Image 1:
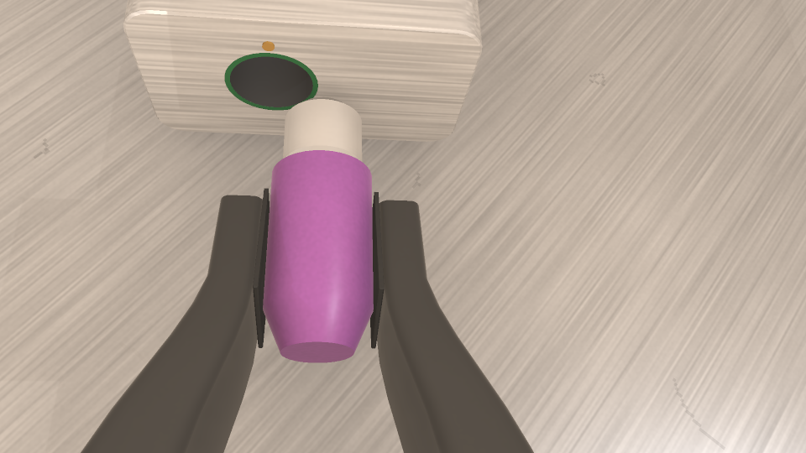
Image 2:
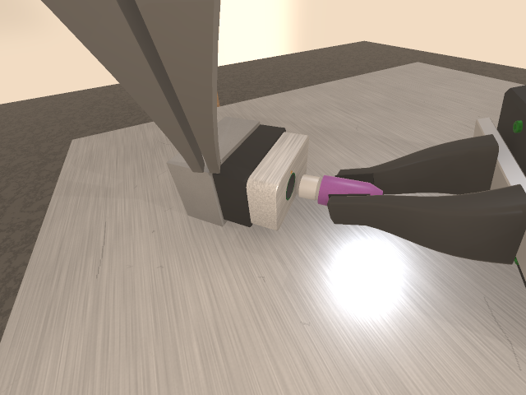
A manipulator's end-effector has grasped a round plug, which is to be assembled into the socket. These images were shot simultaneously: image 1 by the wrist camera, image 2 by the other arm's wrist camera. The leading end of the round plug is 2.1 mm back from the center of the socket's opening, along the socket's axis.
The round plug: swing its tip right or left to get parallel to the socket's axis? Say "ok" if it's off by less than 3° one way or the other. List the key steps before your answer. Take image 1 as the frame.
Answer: Tip at (324, 113)
30 mm back along its center line: (320, 260)
If it were straight, that would be at (319, 262)
The difference has a component of 0.3 px left
At about 6.05 px/mm, that's 0.3 / 6.05 = 0.0 mm
Its tail end leans asin(0.0 / 30) = 0° that way
So: ok
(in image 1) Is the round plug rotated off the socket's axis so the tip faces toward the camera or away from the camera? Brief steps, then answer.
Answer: If it were straight, the round plug would be seen about 55° from end-on
It's seen about 53° from end-on
Its tail end leans 55 - 53 = 2° toward the camera, so its tip points away from the camera
So: away
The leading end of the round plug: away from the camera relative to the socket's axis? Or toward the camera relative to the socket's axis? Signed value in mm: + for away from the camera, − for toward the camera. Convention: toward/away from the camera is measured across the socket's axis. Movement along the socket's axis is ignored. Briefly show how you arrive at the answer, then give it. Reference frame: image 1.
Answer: Image 1: tip at (324, 113), socket at (271, 83)
Image 2: tip at (298, 185), socket at (290, 186)
Let g be the gap along the axis, d the offset away from image 1's camera, and s the offset to the right in image 1
s ≈ 9.6 mm
In image 1 it looks 4.5 mm out along the axis: 0.8 g + 0.6 d - 0.03 s = 4.5
In image 2 it looks -2.0 mm across the axis (down is positive): 0.78 d - 0.62 s = -2.0
Solving: g = 2.2 mm, d = 5.1 mm
So: +5.1
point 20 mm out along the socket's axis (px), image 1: (265, 181)
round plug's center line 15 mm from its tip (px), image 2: (323, 189)
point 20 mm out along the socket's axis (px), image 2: (325, 194)
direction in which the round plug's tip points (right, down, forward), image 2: [-0.91, -0.21, 0.36]
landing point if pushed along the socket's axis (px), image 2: (295, 184)
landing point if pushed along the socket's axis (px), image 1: (324, 104)
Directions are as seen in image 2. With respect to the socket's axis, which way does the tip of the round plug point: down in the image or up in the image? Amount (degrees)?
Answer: 2° down
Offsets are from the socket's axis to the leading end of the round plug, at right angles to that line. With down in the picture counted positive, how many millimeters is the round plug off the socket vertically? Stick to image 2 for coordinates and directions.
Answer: -1.9 mm
